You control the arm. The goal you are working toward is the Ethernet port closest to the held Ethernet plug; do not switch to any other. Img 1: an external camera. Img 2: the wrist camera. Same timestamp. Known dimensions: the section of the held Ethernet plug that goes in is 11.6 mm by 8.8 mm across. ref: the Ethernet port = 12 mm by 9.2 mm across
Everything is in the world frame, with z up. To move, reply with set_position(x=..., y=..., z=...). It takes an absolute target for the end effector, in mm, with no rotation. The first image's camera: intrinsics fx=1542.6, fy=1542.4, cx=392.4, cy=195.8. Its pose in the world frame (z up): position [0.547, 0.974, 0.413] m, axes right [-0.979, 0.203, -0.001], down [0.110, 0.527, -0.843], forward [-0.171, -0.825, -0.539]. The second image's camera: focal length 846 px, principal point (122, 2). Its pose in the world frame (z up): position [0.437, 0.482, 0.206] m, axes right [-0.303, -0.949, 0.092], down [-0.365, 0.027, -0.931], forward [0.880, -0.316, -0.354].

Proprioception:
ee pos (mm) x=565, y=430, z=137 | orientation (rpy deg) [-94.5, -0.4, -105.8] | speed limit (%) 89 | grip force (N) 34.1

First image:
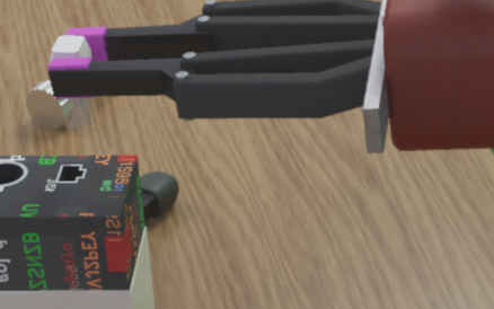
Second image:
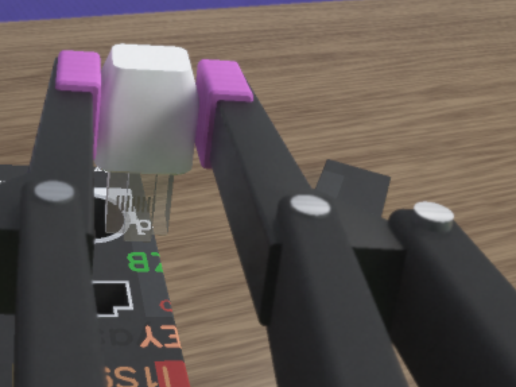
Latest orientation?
[-94.5, -0.4, -105.8]
